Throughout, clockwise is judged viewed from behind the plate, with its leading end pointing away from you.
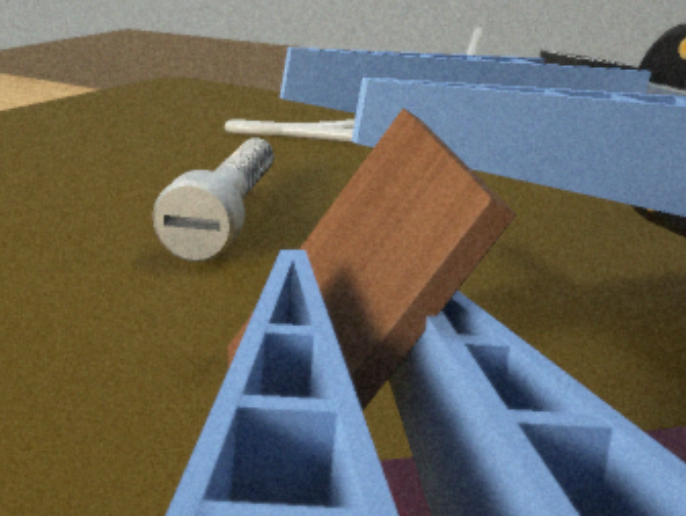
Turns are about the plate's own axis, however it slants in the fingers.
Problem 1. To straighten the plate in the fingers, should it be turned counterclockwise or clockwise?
Counterclockwise
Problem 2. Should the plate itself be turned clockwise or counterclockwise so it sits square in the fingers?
Counterclockwise
